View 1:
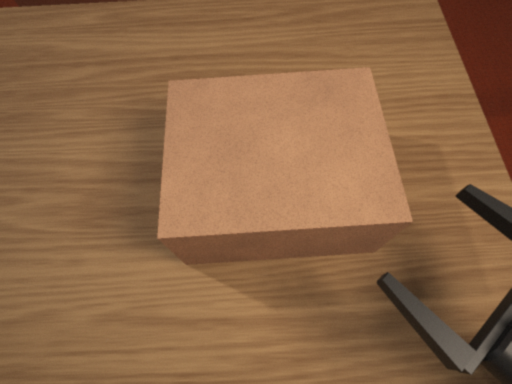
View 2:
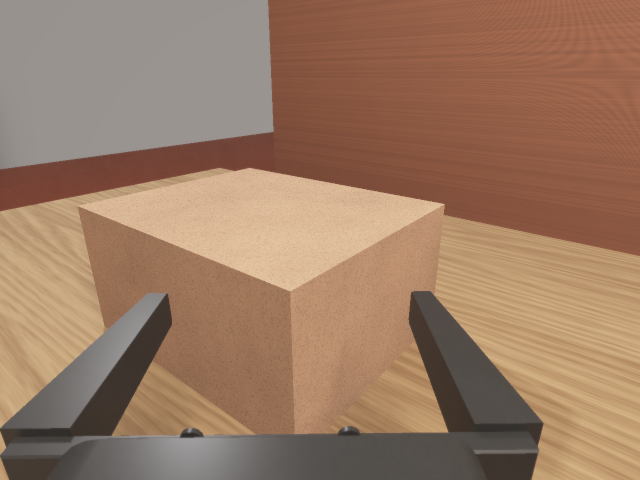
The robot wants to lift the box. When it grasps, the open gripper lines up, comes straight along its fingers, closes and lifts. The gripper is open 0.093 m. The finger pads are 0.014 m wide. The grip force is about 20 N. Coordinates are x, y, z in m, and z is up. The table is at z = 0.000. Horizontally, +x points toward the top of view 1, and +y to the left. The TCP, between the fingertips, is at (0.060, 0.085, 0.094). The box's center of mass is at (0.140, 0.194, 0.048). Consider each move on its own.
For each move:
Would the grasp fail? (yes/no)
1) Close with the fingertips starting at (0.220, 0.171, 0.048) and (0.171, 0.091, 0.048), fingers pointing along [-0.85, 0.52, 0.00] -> yes
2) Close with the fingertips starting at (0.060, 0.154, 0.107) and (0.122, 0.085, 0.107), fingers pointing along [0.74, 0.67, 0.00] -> yes
